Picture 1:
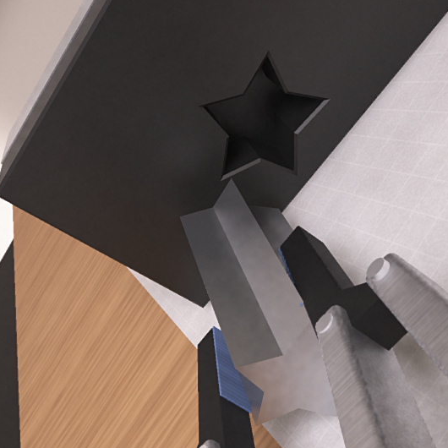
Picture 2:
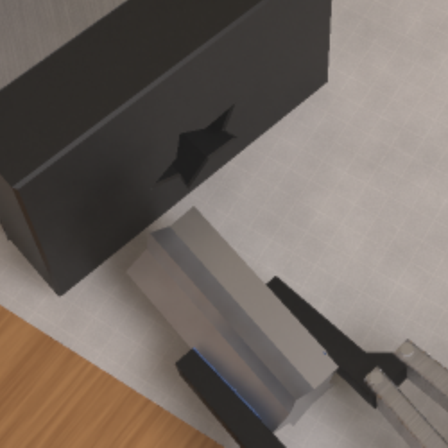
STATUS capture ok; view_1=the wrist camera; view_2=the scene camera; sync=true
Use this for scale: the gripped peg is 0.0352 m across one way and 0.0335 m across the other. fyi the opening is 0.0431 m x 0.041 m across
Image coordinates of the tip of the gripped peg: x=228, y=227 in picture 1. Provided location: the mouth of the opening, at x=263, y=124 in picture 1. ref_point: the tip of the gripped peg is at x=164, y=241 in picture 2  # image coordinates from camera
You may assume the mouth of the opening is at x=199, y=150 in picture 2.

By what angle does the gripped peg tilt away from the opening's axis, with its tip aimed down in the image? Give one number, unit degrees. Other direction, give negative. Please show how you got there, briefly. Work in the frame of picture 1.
Tip at x=228, y=227
50 mm back along its center line: x=268, y=307
If it were straight, that would be at x=265, y=303
The difference has a component of 5.2 px down in the image
At about 2.95 px/mm, that's 5.2 / 2.95 = 1.8 mm
Its tail end leans asin(1.8 / 50) = 2° that way, so its tip points up in the image
=> -2
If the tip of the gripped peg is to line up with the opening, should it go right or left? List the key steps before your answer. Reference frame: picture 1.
Tip at x=228, y=227, opening at x=263, y=124
Gap along the axis ≈ 18.2 mm
Pushed straight in, it lands at x=218, y=206
Its miss has a component of 38.4 px left
Scale that way ≈ 2.69 px/mm
Offset = 38.4 / 2.69 = 14.3 mm
=> Right
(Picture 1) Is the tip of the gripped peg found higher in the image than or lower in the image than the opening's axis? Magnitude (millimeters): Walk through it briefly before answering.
Tip at x=228, y=227, opening at x=263, y=124
Gap along the axis ≈ 18.2 mm
Pushed straight in, it lands at x=218, y=206
Its miss has a component of 80.5 px down in the image
Scale that way ≈ 2.65 px/mm
Offset = 80.5 / 2.65 = 30.4 mm
=> 30.4 mm lower
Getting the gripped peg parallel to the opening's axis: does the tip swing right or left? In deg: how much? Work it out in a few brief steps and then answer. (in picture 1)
Tip at x=228, y=227
50 mm back along its center line: x=268, y=307
If it were straight, that would be at x=265, y=303
The difference has a component of 3.4 px right
At about 3.42 px/mm, that's 3.4 / 3.42 = 1.0 mm
Its tail end leans asin(1.0 / 50) = 1° that way, so its tip points left
=> 1° right
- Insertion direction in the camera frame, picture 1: [-0.11, -0.55, 0.83]
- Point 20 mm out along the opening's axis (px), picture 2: x=232, y=184
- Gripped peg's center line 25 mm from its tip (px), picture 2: x=206, y=288
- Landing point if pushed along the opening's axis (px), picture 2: x=134, y=208
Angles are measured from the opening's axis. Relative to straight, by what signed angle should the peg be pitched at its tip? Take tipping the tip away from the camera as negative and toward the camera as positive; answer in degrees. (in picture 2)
-2°
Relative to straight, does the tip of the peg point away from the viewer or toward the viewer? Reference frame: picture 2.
toward
